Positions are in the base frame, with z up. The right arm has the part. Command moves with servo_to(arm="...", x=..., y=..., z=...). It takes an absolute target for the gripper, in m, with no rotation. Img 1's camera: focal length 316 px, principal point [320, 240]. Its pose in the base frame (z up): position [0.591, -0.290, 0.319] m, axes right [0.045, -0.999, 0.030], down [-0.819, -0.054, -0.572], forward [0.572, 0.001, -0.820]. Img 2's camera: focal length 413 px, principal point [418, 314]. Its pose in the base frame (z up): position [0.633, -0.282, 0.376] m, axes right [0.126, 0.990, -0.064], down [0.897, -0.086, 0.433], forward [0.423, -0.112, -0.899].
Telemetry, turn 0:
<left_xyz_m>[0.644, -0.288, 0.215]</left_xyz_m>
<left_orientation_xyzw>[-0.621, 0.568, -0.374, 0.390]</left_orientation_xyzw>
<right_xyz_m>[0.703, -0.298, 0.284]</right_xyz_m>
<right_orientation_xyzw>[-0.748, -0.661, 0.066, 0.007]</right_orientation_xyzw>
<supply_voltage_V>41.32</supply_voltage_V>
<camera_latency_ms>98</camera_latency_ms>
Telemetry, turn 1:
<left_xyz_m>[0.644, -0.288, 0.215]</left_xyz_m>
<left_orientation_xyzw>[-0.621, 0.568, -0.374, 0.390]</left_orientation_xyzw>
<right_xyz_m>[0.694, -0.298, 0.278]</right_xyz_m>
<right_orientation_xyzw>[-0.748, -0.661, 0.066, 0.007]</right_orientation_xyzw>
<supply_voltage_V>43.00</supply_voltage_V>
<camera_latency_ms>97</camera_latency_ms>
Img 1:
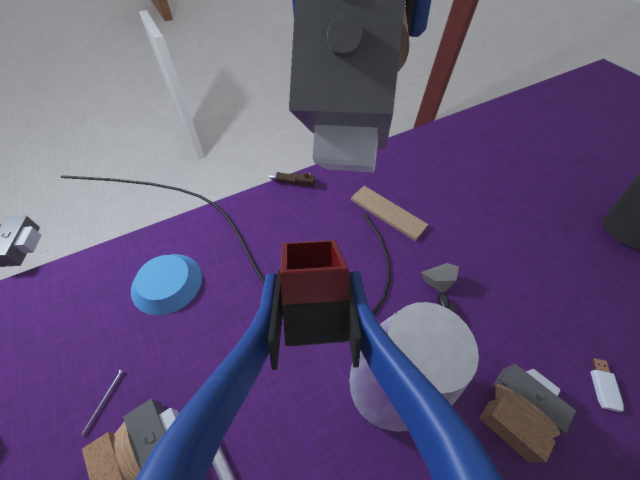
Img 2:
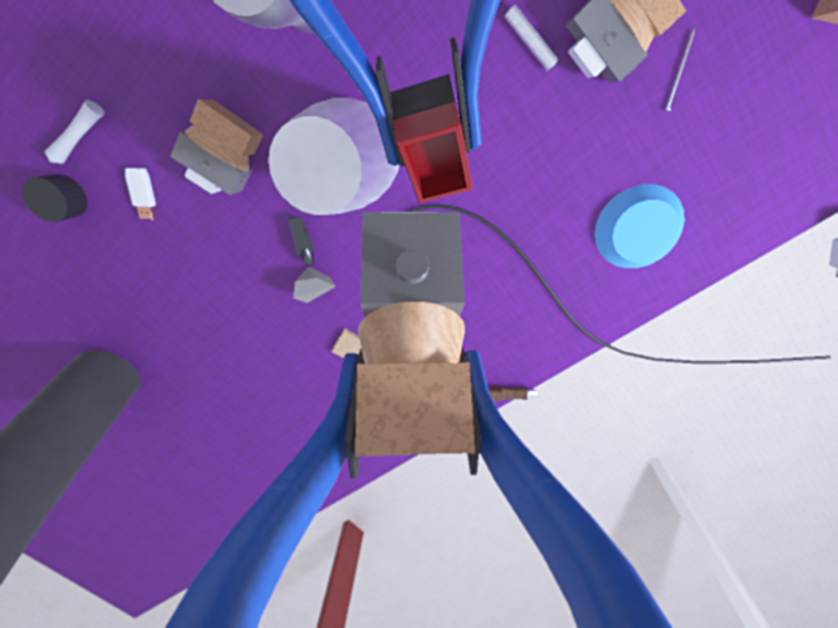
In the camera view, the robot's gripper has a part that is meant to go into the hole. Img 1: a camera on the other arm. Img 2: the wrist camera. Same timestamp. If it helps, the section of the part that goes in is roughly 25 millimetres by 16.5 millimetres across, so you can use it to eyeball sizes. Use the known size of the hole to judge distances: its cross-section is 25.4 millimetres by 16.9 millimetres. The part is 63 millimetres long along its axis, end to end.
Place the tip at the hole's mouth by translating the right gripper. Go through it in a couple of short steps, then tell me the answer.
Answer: Now at [0.694, -0.298, 0.278]
Move by [-0.015, 0.010, -0.026]
x: 0.694 - 0.015 = 0.679
y: -0.298 + 0.010 = -0.288
z: 0.278 - 0.026 = 0.252
Answer: servo_to(arm="right", x=0.679, y=-0.288, z=0.252)
